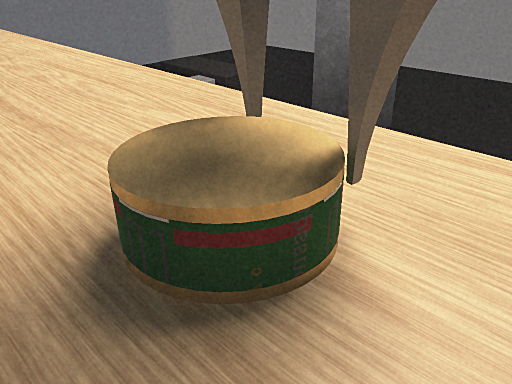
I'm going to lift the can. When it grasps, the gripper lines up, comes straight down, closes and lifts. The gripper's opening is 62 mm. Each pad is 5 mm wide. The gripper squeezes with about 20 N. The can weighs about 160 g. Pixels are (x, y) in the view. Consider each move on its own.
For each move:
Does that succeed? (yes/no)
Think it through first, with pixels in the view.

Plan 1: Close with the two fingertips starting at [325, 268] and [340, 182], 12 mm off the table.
Way in: clear.
The fingers overlap it by 23 mm from their tips.
They meet a corner or a slope.
That's too steep for friction to hold.
Answer: no

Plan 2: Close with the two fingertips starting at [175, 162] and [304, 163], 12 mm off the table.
Way in: clear.
The fingers overlap it by 23 mm from their tips.
They meet a corner or a slope.
That's too steep for friction to hold.
Answer: no
